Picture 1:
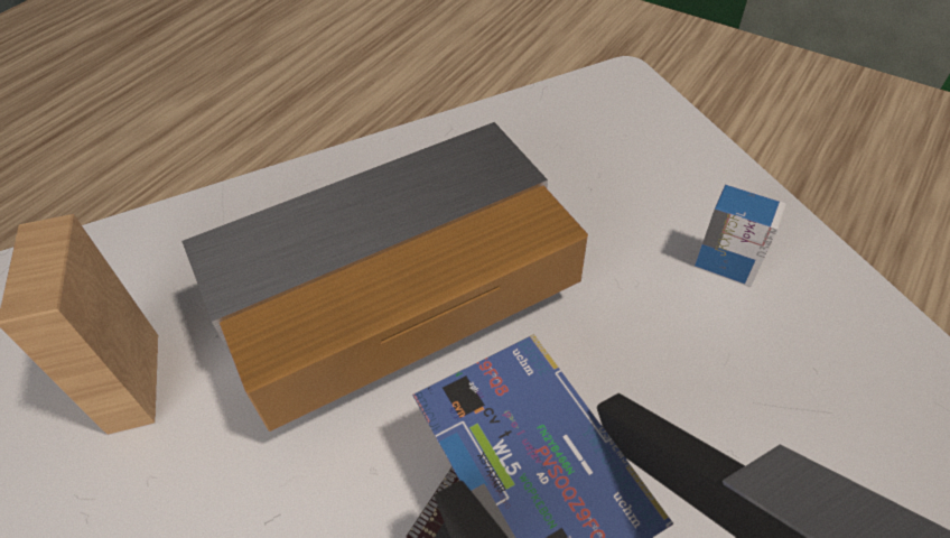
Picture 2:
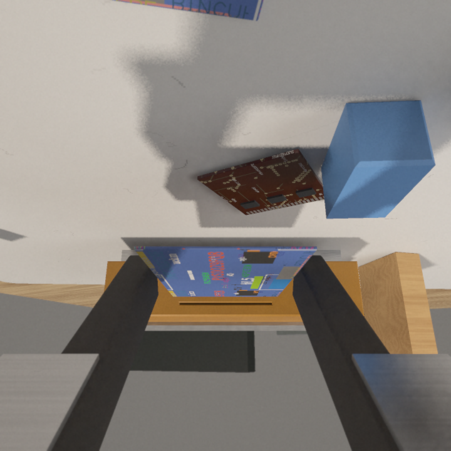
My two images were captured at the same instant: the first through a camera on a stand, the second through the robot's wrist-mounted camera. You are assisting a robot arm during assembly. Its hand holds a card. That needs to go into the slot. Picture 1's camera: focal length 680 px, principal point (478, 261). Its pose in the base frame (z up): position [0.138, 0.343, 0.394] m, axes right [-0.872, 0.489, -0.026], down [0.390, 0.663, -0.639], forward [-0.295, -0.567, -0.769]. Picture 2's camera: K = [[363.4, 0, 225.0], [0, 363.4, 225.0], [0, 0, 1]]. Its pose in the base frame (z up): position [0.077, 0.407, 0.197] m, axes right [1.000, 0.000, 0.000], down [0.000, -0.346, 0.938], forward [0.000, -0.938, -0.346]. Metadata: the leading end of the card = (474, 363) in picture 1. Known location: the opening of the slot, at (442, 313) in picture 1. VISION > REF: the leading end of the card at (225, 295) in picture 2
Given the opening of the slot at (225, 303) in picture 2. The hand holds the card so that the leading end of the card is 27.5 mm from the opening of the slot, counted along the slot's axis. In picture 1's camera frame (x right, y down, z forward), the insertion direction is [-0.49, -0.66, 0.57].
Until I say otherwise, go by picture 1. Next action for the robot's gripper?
It's lined up and straight, so slide it straight in.
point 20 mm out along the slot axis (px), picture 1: (465, 349)
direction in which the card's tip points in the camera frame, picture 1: [-0.49, -0.66, 0.57]
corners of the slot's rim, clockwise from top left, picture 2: (181, 302), (270, 302), (270, 304), (181, 304)
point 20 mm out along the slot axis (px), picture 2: (225, 298)
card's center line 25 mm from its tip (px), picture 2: (225, 286)
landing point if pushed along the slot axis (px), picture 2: (225, 303)
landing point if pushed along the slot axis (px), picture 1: (442, 313)
